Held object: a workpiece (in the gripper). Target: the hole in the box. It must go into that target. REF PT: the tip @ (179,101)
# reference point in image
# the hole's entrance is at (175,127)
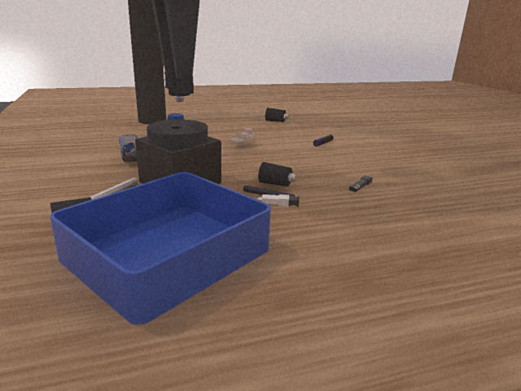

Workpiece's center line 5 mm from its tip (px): (179,96)
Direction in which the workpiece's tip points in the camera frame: [-0.03, 0.91, 0.41]
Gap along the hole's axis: 27.0 mm
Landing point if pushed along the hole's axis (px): (181,127)

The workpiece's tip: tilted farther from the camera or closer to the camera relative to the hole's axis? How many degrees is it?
Unclear from this view: probably between 17 degrees closer and 11 degrees farther. I'd look again from closer, or from another side.

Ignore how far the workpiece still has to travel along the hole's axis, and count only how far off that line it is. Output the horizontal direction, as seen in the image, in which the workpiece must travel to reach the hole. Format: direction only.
left

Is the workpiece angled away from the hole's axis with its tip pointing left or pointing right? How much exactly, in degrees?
Hard to tell from this view: somewhere between 16 degrees left and 12 degrees right. A closer look or another angle would help.

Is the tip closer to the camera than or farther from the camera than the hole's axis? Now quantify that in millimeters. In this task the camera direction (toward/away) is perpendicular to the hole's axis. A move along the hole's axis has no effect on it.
Unclear from this view: somewhere between 13.0 mm closer and 4.0 mm farther. I'd look again from closer, or from another side.
